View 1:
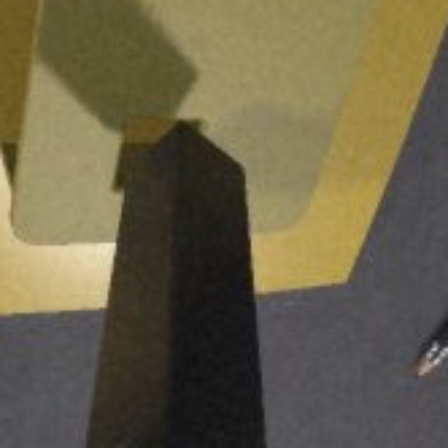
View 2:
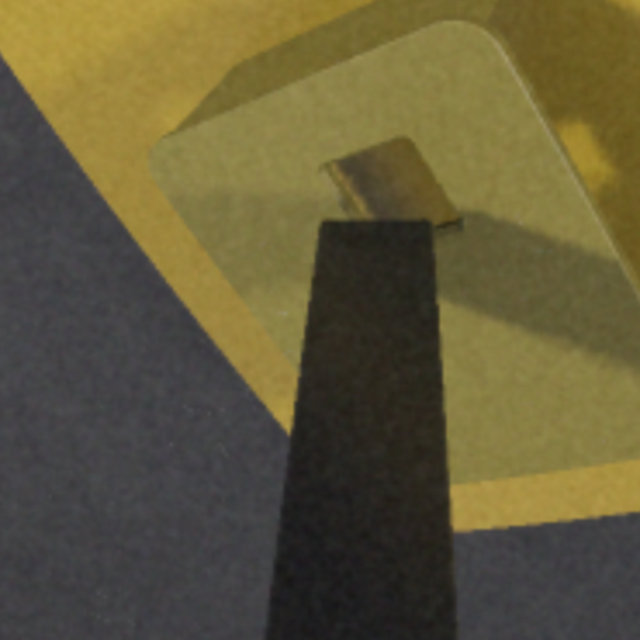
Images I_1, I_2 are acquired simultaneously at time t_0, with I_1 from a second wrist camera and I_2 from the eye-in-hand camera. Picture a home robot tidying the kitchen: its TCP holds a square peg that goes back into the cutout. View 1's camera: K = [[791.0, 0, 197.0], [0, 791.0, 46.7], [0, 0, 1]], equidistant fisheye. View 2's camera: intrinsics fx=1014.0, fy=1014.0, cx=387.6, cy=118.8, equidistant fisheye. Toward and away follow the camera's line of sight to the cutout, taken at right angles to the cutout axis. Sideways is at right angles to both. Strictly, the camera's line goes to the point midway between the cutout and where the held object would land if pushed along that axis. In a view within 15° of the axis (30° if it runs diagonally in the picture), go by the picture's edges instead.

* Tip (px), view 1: (185, 171)
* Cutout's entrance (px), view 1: (159, 156)
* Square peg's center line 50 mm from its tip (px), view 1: (179, 339)
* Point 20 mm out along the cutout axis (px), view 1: (191, 210)
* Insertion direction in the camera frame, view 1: [-0.35, -0.45, 0.82]
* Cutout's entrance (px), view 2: (390, 197)
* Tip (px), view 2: (377, 268)
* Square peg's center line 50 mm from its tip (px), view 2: (370, 482)
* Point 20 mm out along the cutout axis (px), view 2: (346, 272)
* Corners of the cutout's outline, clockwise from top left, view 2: (320, 169), (406, 139), (461, 225), (375, 250)
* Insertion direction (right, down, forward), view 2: [0.34, -0.52, 0.79]
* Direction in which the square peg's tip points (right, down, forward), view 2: [0.01, -0.39, 0.92]
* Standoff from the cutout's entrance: 13.0 mm
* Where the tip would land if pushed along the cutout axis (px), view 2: (403, 220)
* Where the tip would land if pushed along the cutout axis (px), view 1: (165, 137)
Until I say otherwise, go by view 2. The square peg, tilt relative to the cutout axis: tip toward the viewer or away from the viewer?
Away
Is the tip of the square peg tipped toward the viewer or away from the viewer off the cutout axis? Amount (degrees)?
Away, 17.7°
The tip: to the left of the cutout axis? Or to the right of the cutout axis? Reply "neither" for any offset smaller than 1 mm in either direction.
Right
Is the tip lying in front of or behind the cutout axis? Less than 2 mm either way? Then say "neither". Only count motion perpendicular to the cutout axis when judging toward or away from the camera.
Behind
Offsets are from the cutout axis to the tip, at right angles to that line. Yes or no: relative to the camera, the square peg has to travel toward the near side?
Yes
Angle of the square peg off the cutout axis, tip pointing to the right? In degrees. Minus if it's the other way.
-13.2
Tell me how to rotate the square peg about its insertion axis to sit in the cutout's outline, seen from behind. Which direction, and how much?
Counterclockwise, 29.6 degrees
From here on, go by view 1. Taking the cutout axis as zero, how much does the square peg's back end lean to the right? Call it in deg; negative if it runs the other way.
-16.9
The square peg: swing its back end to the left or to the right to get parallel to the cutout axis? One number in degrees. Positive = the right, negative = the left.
16.9
